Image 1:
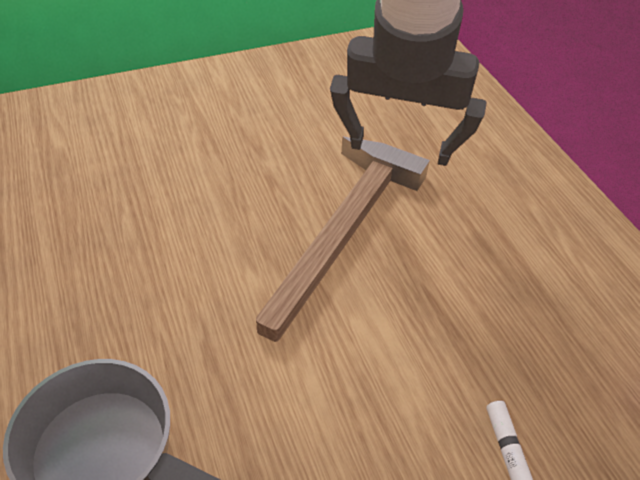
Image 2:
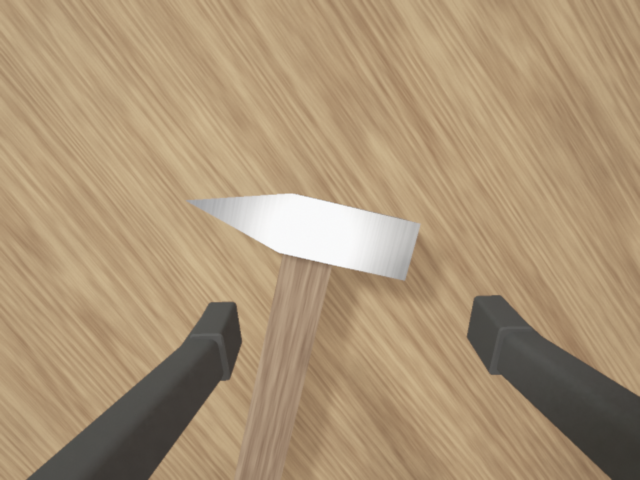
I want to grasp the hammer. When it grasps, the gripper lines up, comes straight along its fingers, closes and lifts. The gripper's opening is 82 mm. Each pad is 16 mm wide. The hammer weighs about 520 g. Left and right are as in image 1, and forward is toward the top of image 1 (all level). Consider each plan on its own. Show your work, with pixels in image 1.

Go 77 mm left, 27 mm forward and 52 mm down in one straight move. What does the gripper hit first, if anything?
Path of the gripper's tip: [399, 150] to [325, 167]
Height above the table: 58 mm to 6 mm
After 64 mm, a finger hits the hammer at [395, 164].
Answer: The hammer

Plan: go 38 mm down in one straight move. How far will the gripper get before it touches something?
Path of the gripper's tip: [399, 150] to [395, 176]
Height above the table: 58 mm to 20 mm
Nothing is in the way.
Answer: All the way

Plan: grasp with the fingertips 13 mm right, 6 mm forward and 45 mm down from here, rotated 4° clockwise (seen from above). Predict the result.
Open fingertips: [370, 169] and [442, 186]
Their height above the table: 13 mm
Way in: a finger hits the hammer at [367, 171].
Answer: A finger hits the hammer on the way in.

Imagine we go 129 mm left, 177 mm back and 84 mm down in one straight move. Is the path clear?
Path of the gripper's tip: [399, 150] to [272, 332]
Height above the table: 58 mm to -25 mm
After 157 mm, a finger hits the table at [356, 285].
Answer: No.

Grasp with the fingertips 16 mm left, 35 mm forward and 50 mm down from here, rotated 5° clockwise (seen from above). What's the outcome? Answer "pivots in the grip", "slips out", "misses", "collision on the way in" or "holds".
Open fingertips: [344, 154] and [412, 172]
Their height above the table: 8 mm
Way in: a finger hits the hammer at [419, 169].
Answer: collision on the way in
